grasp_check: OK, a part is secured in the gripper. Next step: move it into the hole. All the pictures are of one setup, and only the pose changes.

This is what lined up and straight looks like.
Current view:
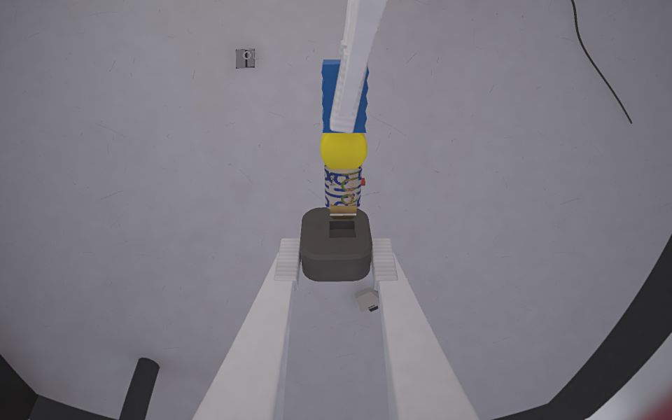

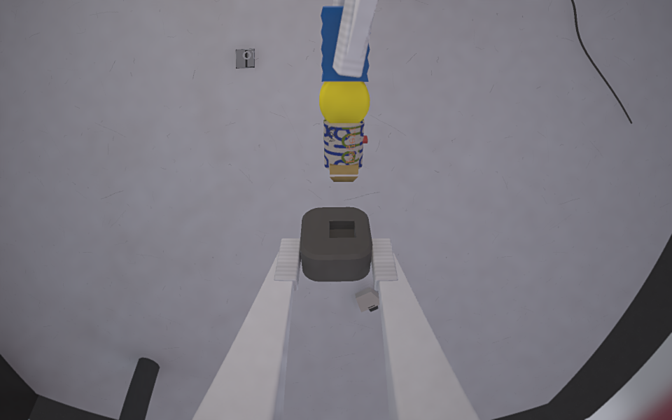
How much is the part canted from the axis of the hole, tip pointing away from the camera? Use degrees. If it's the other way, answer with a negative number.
-0.3
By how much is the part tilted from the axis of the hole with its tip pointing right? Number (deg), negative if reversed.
0.0
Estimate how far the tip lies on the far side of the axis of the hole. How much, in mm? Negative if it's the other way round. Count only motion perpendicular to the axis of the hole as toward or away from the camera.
0.1
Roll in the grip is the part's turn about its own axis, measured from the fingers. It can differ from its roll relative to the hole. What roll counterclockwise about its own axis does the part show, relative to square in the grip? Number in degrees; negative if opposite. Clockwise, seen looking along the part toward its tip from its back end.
-9.6
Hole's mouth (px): (342, 228)
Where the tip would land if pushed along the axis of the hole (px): (342, 228)
